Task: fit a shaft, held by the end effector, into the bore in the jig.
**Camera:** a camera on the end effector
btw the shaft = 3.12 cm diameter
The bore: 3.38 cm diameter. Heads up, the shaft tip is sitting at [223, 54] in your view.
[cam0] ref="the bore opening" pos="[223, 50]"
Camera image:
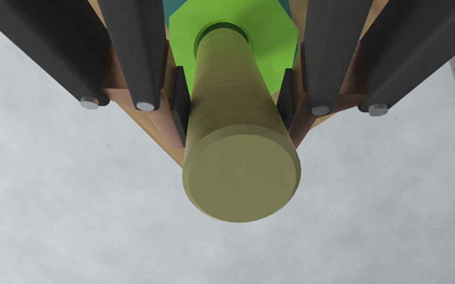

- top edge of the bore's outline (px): [223, 22]
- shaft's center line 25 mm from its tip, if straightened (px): [222, 66]

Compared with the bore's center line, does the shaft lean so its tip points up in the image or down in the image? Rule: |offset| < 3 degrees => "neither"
neither
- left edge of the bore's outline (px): [196, 50]
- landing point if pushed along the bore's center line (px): [223, 50]
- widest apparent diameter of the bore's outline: 55 px
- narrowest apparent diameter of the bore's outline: 54 px
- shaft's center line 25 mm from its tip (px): [225, 66]

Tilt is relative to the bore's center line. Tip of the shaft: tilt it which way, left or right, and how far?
3° to the right
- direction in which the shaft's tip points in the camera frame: [-0.05, -0.48, 0.87]
